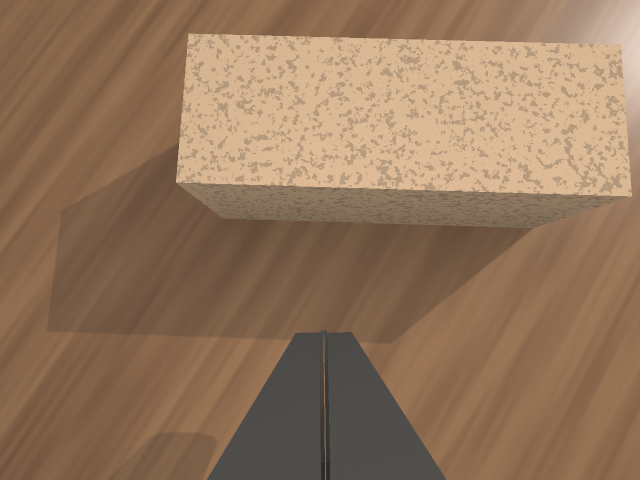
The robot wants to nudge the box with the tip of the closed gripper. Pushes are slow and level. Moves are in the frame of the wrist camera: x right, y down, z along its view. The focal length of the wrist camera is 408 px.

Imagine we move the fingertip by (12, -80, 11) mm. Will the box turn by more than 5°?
Yes

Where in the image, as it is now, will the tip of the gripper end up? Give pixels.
(368, 33)

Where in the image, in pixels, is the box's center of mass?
(388, 146)

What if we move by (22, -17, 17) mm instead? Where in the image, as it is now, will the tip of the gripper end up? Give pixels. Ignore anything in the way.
(401, 265)

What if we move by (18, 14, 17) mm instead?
(387, 378)

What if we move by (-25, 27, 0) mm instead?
(218, 455)
